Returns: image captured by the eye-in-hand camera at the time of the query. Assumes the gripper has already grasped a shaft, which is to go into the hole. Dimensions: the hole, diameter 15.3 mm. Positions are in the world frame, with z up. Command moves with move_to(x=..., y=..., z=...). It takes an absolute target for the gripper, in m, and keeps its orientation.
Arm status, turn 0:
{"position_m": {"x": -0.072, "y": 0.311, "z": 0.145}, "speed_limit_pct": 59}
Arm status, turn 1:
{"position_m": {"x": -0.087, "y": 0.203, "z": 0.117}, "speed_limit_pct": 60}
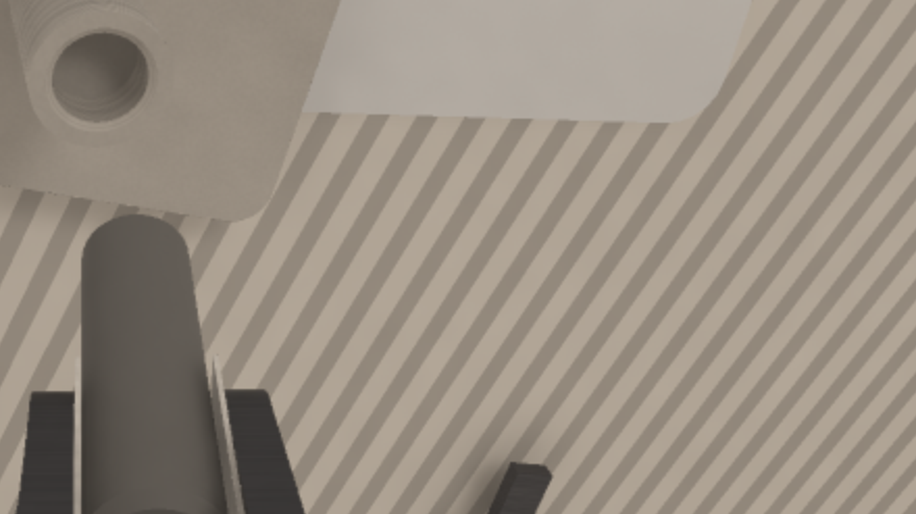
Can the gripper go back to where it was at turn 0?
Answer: move_to(x=-0.072, y=0.311, z=0.145)

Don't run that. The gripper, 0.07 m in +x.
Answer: move_to(x=-0.017, y=0.203, z=0.117)

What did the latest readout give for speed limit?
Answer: 60%
